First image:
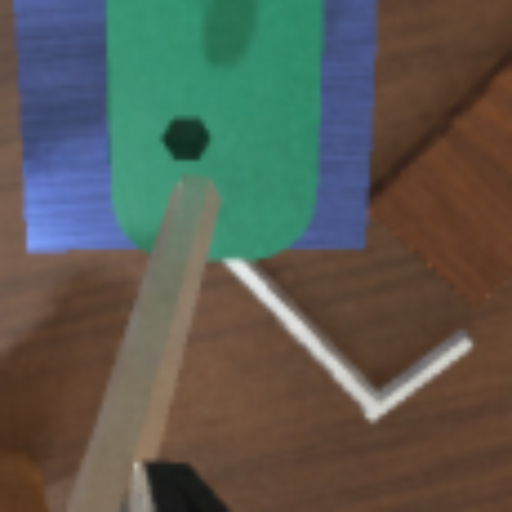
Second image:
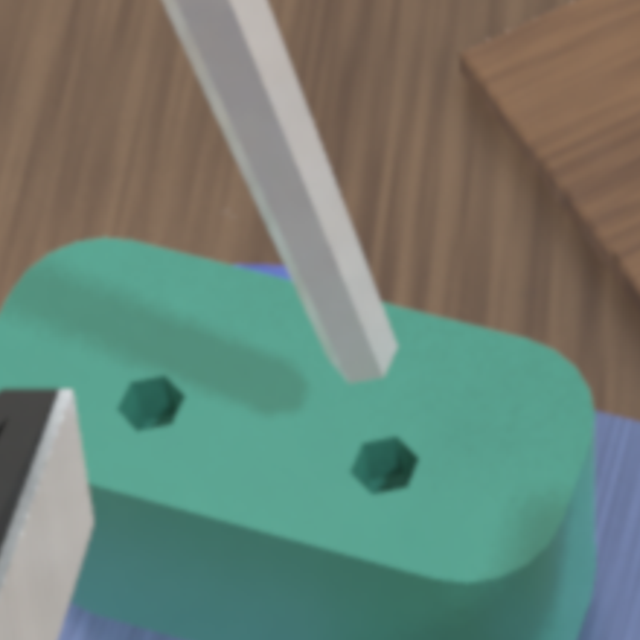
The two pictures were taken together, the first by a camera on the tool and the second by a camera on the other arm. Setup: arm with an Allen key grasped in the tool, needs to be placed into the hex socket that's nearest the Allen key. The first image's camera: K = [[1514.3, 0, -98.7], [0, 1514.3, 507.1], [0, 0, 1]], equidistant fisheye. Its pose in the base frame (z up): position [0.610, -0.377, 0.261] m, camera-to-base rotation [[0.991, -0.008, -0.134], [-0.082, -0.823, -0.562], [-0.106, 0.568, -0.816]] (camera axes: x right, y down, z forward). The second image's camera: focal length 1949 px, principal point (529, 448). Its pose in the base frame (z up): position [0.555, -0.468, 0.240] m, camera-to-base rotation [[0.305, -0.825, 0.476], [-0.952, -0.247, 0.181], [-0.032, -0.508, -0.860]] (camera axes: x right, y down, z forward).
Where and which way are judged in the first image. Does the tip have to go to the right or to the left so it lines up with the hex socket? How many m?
0.000 m
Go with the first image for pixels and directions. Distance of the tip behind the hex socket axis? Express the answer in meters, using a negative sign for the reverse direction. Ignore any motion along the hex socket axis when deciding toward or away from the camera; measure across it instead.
0.000
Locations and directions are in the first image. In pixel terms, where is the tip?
(196, 194)
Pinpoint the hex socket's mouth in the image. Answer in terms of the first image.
(186, 138)
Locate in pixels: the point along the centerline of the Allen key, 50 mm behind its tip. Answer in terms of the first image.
(111, 489)
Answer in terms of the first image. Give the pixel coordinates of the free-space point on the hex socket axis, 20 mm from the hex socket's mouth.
(200, 217)
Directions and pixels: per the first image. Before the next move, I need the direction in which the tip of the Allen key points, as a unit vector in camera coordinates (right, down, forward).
[0.28, -0.55, 0.79]
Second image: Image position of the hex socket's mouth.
(384, 465)
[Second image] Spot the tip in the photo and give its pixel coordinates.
(363, 354)
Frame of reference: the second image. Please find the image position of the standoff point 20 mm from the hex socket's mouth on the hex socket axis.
(355, 310)
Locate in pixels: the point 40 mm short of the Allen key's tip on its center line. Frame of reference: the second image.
(221, 15)
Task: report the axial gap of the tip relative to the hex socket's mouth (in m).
0.015 m
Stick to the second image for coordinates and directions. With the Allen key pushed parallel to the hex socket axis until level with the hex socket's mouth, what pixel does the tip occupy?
(384, 465)
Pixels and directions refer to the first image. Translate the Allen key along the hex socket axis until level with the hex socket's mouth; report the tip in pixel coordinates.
(186, 138)
